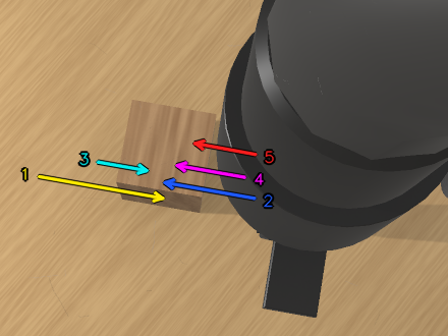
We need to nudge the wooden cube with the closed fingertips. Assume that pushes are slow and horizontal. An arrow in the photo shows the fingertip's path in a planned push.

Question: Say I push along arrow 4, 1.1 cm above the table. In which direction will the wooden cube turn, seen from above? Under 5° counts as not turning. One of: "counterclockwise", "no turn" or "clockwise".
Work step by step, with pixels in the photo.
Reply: The push goes from (244, 177) to (177, 165).
In the photo, it goes mostly left.
The center of mass is at (167, 158). Projected to the push's height, it's at (167, 163).
The push's line passes through the center of mass.
Pushing left, through the center of mass, slides it with almost no turn.
Answer: no turn
